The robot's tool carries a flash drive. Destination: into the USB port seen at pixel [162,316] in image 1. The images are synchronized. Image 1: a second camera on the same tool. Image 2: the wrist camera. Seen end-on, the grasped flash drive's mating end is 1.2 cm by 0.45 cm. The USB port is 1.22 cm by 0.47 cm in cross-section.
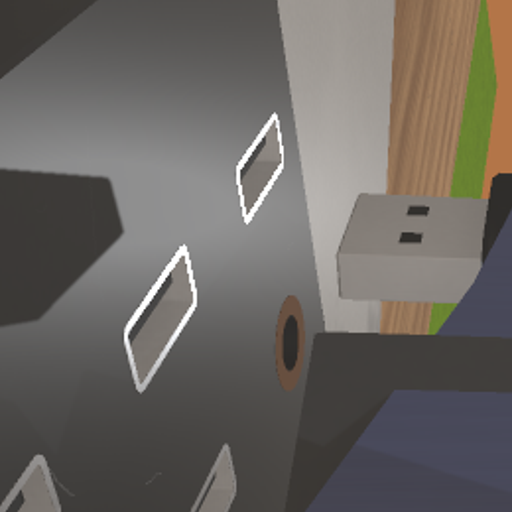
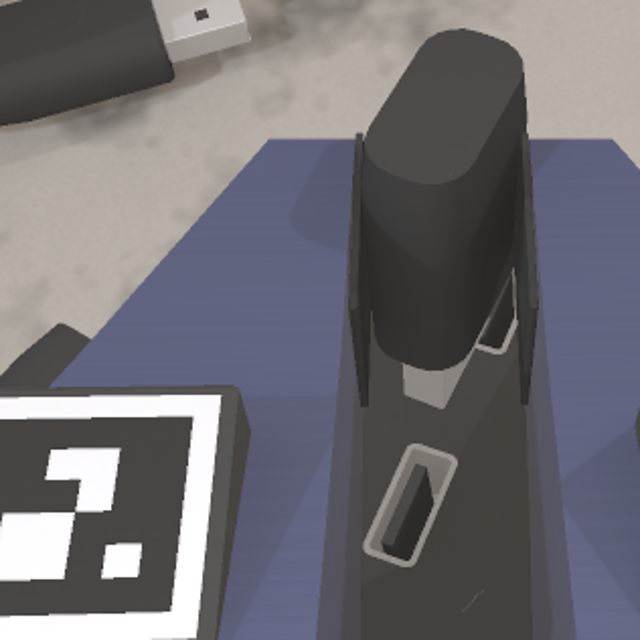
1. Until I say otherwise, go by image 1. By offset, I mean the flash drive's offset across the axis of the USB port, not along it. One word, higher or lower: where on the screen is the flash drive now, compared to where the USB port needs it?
higher
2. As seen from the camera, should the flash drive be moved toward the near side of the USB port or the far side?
near
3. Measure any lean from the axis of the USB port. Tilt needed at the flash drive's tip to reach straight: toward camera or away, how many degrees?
Away, 4°
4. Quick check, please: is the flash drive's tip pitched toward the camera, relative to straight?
Yes
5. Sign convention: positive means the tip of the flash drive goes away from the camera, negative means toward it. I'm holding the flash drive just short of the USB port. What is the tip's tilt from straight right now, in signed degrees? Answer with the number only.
-4
